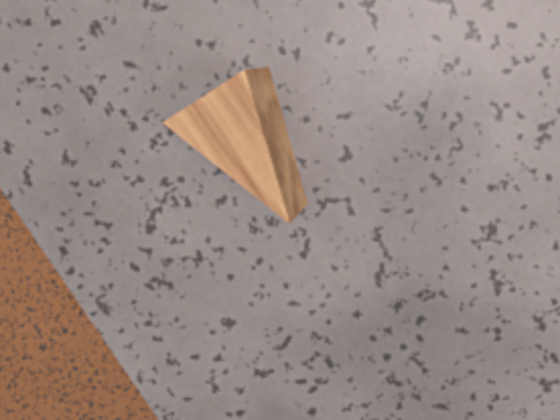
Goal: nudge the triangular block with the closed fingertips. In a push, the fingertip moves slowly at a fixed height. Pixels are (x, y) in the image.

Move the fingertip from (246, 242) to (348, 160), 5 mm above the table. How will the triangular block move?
It slides, and turns counterclockwise by about 50° (seen from above).
